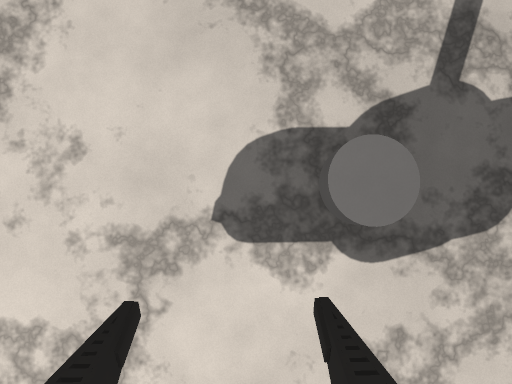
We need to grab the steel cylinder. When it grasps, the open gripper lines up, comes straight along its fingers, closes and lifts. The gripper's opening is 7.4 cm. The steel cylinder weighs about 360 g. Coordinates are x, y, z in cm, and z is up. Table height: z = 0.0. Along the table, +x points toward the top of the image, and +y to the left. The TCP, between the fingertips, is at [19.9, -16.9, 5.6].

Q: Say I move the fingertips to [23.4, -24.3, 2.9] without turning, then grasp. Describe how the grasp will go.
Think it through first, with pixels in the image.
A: Open fingertips: [303, 224] and [447, 222]
Their height above the table: 2.9 cm
Way in: clear.
Between the pads: nothing. They close 0.4 cm short of it.
Answer: The fingers miss it, and close on air.

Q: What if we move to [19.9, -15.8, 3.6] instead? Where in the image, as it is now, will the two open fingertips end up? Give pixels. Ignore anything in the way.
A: [129, 297] and [283, 294]
